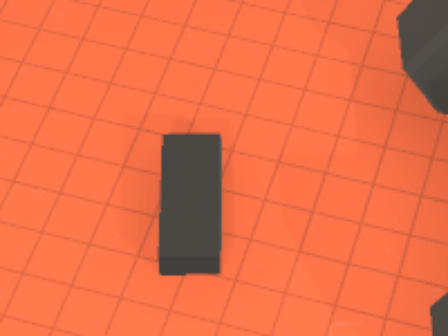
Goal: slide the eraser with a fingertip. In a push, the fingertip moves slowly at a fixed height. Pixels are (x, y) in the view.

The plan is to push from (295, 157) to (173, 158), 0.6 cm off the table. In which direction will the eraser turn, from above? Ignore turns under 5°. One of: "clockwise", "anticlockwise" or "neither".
anticlockwise
